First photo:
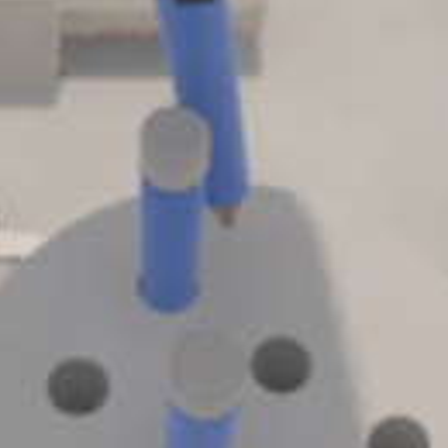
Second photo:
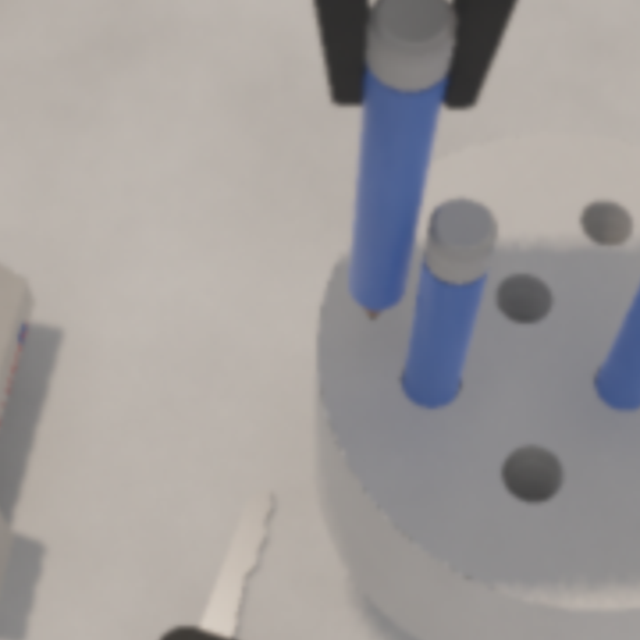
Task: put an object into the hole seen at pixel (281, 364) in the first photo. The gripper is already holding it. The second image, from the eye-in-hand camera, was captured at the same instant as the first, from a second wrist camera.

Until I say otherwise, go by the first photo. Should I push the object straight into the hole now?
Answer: No. Swing the object's top 7.3° right and 2.7° to the far side, pivoting on its leading end. Move the object 14 mm right and 24 mm to the near side. Then slide it straight in.
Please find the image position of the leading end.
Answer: x=228, y=226
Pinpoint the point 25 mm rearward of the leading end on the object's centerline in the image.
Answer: x=217, y=157
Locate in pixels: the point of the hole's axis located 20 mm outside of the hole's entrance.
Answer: x=294, y=318
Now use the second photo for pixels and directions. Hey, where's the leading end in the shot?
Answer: x=372, y=317
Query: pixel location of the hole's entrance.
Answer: x=524, y=298
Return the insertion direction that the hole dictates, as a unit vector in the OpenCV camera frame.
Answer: [-0.02, 0.62, 0.79]
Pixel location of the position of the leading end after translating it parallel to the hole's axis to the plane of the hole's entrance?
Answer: x=372, y=318
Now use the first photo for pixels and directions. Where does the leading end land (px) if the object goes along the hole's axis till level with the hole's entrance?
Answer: x=228, y=226
